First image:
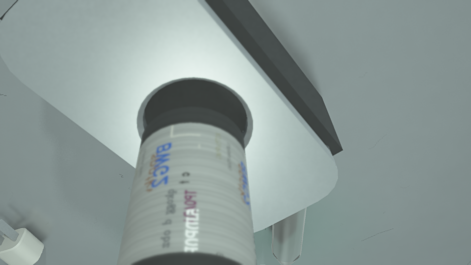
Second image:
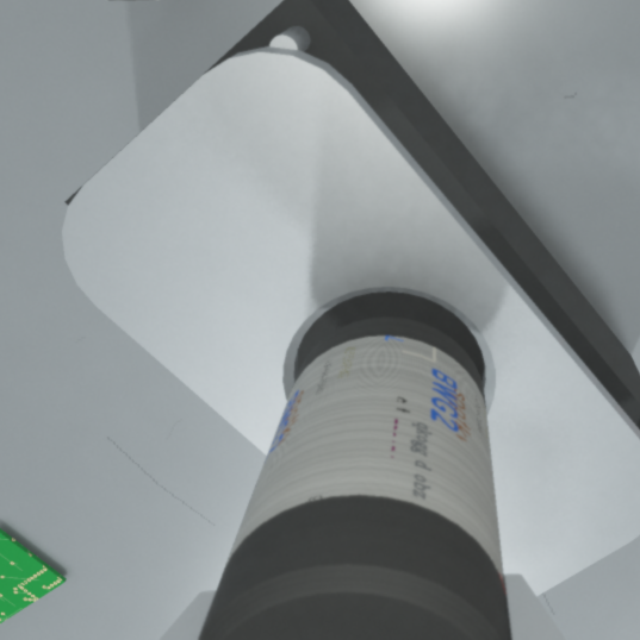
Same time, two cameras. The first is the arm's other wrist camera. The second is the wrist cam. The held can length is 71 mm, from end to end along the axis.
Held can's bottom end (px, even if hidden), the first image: (193, 143)
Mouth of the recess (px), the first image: (195, 127)
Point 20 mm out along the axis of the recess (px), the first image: (193, 162)
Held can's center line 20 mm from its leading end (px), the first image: (191, 184)
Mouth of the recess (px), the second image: (390, 383)
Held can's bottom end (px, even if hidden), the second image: (390, 399)
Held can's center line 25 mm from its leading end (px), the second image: (381, 472)
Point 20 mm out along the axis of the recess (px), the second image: (384, 439)
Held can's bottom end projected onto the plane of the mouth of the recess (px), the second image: (392, 378)
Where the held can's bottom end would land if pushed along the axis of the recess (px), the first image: (194, 130)
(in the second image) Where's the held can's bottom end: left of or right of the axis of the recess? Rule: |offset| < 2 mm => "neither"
neither
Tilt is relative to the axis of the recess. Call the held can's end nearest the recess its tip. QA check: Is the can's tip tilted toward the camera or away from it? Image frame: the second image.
The tip is tilted 3° away from the camera.
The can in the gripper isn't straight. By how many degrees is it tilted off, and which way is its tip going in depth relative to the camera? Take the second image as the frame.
3°, tip away from the camera
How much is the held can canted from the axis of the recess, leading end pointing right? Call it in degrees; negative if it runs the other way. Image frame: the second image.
1
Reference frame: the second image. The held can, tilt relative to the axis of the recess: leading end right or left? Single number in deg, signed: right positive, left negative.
1
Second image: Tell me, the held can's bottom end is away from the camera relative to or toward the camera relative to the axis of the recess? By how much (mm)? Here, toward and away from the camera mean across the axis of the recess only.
1 mm toward
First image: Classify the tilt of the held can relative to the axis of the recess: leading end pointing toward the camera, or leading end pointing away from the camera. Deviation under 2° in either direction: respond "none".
Toward
